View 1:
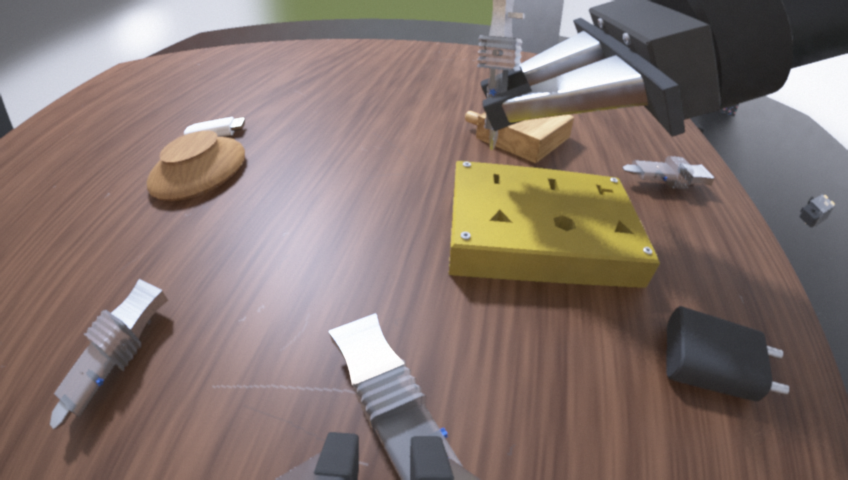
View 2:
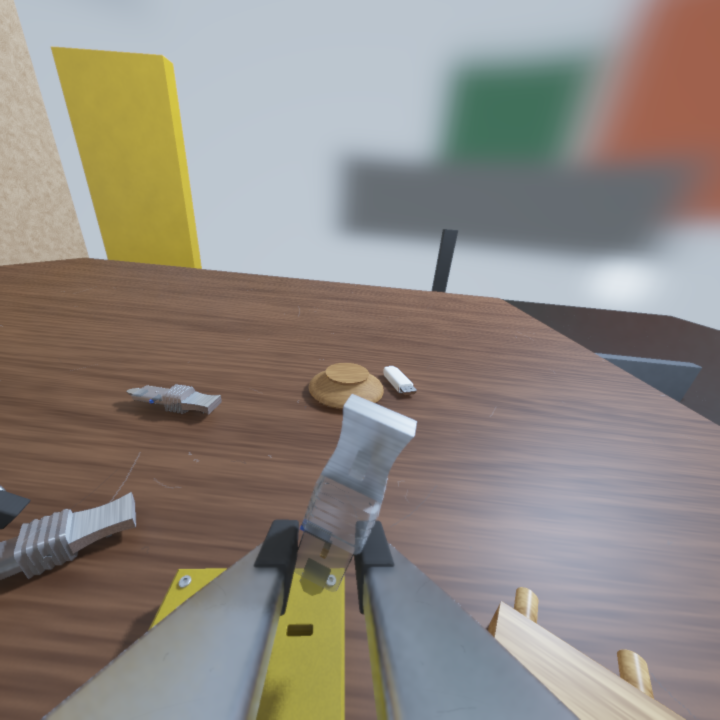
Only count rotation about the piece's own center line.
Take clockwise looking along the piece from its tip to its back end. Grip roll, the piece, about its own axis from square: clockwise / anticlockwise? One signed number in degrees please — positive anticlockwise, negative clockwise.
19
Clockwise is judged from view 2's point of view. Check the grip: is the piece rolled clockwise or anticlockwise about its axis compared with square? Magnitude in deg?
Clockwise, 19°
